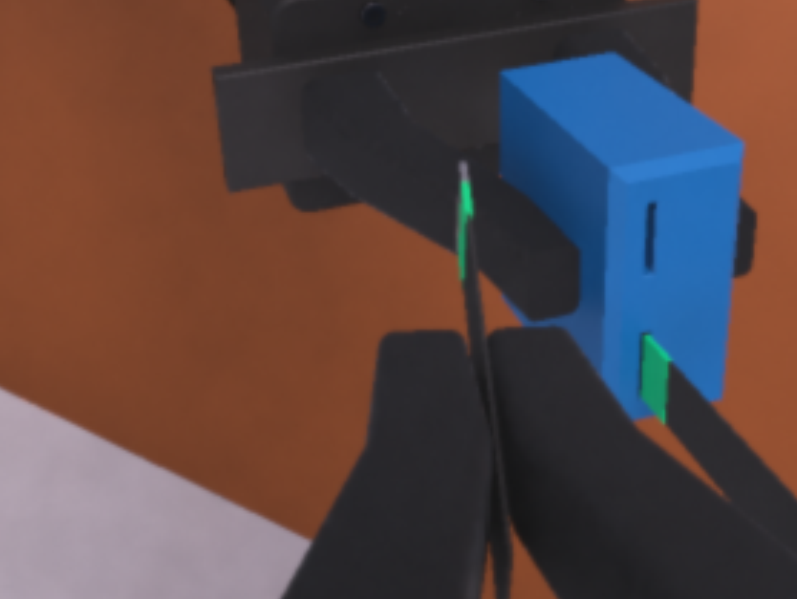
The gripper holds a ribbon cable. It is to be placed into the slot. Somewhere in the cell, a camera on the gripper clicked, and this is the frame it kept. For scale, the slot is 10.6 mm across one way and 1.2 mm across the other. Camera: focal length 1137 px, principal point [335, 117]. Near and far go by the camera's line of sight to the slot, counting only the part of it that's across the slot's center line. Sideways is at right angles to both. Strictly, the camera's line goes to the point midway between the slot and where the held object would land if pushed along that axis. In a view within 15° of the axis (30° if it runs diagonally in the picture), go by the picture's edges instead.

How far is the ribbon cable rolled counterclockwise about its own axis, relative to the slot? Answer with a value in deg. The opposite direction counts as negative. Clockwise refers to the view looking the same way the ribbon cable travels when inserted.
-2
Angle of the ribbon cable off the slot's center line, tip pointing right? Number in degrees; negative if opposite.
+17
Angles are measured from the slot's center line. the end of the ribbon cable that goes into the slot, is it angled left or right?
right
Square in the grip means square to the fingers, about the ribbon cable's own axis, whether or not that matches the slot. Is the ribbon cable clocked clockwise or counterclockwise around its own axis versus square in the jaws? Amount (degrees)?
0°
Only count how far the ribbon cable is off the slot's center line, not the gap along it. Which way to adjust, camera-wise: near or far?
Far.
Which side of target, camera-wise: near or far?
Near.
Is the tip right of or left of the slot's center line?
Left
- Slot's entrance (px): [651, 240]
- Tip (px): [461, 198]
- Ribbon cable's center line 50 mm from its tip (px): [503, 569]
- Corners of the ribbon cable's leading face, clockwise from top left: [459, 161], [466, 161], [462, 234], [456, 234]
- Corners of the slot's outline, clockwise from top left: [648, 204], [657, 203], [653, 274], [645, 276]
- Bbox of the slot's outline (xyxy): [645, 203, 657, 276]
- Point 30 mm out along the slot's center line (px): [795, 375]
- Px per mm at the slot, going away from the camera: 6.0
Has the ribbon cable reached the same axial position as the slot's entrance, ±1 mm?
No
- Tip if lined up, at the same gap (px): [672, 260]
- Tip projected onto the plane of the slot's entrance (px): [445, 179]
